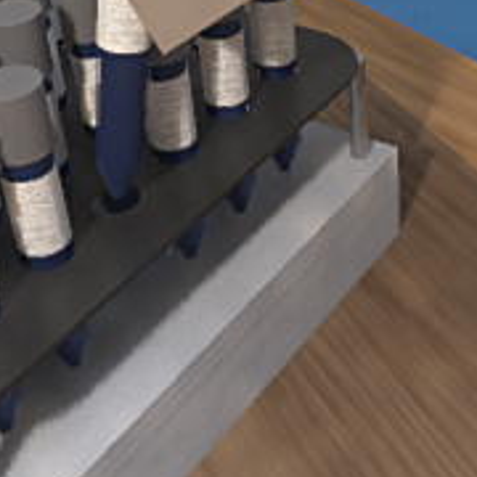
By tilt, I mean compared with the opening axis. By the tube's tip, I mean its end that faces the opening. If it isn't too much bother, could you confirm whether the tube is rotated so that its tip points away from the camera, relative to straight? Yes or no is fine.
No
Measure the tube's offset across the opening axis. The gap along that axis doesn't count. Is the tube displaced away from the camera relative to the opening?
No
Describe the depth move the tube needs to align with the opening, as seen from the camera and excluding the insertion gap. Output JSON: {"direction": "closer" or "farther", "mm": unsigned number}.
{"direction": "farther", "mm": 3}
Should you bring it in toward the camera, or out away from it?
Out away from it
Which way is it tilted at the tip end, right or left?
left
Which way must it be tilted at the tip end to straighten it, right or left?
right
